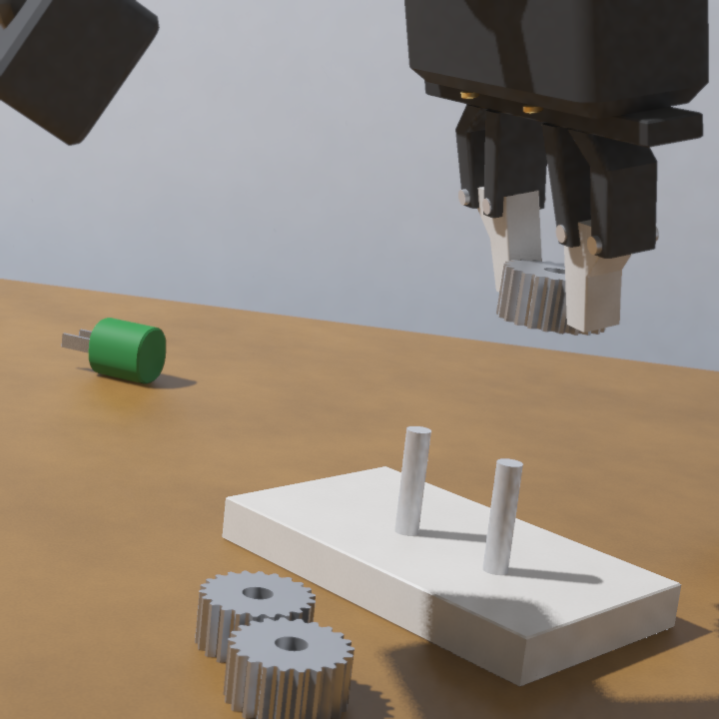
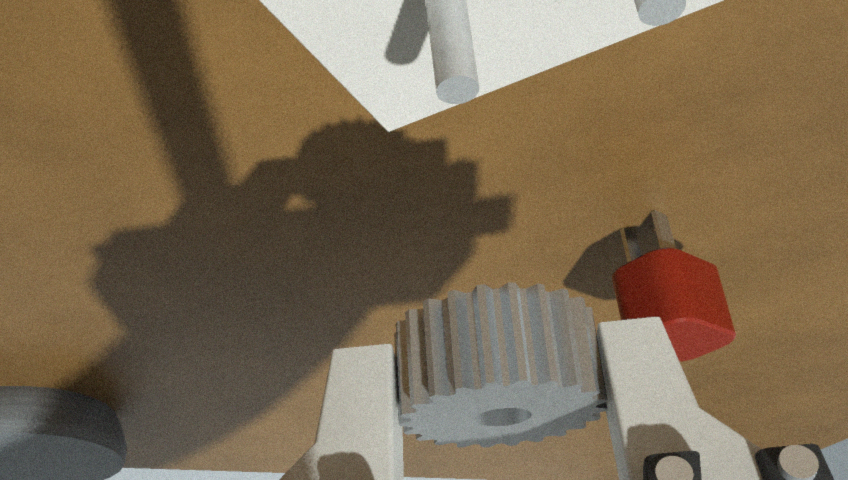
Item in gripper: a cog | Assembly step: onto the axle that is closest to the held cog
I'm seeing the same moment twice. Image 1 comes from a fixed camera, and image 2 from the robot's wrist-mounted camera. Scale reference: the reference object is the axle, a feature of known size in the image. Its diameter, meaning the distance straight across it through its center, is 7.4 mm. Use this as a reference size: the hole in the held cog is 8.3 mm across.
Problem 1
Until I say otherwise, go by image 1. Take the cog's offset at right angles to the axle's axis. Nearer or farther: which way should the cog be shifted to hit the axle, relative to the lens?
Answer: Nearer
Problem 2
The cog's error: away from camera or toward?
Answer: Away from the camera.
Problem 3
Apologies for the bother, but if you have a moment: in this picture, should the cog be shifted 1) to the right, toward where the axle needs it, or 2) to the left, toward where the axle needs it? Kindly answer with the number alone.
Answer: 2
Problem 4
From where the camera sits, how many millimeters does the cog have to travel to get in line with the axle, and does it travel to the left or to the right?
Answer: 5.8 mm, to the left
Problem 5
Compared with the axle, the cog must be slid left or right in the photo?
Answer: Left
